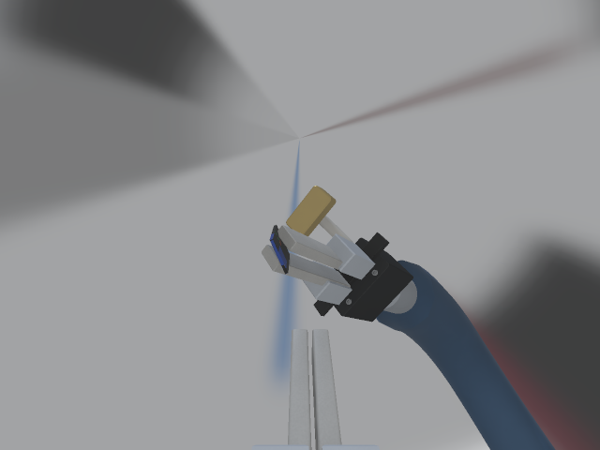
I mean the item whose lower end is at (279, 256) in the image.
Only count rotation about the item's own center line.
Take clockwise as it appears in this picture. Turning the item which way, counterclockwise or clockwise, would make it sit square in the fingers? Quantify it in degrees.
30.2 deg counterclockwise

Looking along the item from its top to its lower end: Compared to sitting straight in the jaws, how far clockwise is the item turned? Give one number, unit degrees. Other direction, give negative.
-30.2
